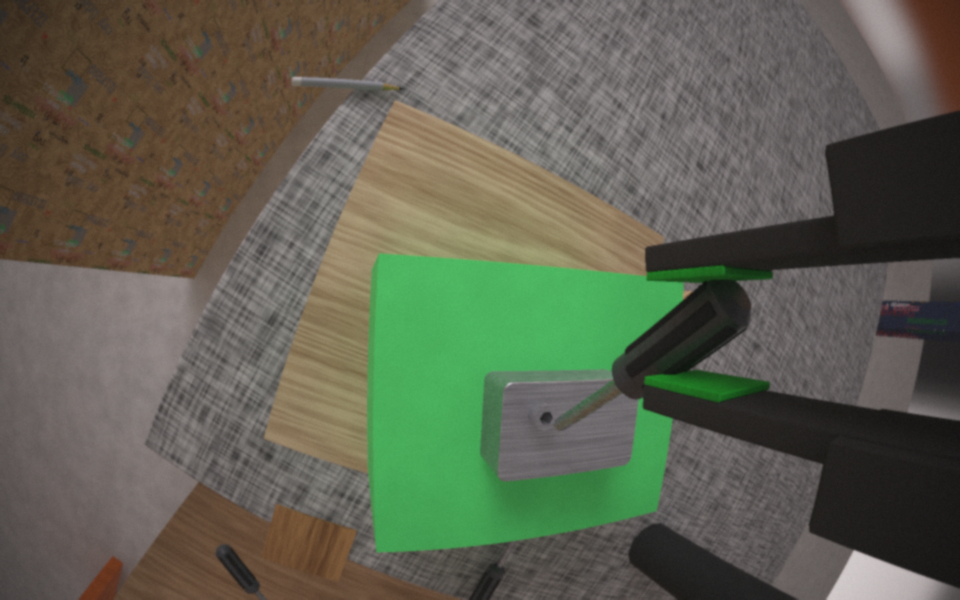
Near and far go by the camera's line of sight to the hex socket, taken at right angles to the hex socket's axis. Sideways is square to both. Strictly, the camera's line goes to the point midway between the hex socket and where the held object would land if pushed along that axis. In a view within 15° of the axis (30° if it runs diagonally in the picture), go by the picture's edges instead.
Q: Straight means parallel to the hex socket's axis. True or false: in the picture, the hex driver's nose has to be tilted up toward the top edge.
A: True

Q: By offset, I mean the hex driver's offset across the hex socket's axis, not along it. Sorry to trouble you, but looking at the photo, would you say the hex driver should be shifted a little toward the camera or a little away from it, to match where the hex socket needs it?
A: toward

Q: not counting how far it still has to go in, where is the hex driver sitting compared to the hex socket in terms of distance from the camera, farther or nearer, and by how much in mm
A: farther, 1.5 mm
